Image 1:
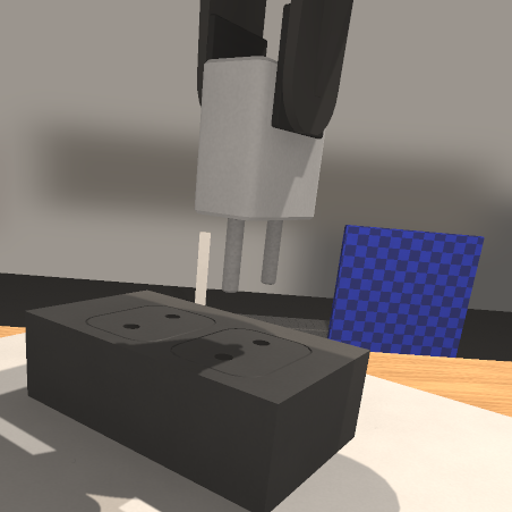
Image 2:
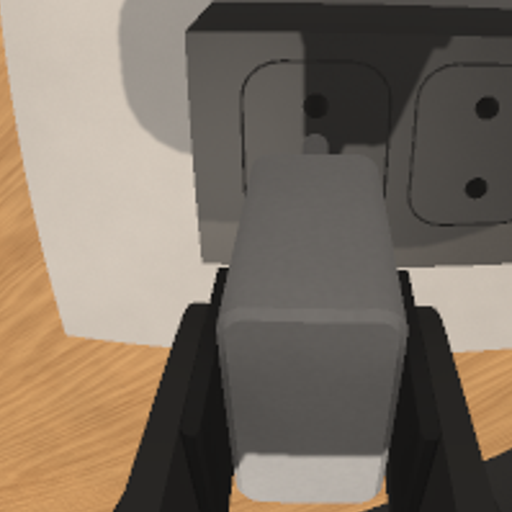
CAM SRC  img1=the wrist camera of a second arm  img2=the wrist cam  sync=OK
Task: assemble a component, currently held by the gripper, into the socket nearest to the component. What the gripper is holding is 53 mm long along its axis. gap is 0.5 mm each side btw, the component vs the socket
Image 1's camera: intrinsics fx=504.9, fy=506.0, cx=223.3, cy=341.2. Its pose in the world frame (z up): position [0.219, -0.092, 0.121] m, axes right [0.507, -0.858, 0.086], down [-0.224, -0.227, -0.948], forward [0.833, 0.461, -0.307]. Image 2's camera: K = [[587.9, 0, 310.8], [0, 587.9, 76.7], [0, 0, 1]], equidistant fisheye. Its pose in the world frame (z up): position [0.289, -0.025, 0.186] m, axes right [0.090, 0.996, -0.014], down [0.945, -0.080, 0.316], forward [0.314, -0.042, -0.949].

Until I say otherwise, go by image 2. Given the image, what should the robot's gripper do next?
It's lined up and straight, so slide it straight in.
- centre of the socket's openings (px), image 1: (243, 349)
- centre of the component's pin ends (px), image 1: (249, 287)
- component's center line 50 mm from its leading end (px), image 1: (270, 85)
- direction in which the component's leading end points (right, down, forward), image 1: [-0.09, 0.95, 0.30]
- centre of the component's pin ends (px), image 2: (314, 191)
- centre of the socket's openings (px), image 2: (315, 148)
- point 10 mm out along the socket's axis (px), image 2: (314, 170)
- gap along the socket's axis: 18.1 mm
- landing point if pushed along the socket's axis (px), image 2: (315, 148)
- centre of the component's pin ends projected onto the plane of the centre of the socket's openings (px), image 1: (243, 349)
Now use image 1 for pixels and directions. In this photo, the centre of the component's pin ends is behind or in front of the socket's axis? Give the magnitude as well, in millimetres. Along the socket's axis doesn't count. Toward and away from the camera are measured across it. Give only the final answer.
0.0 mm
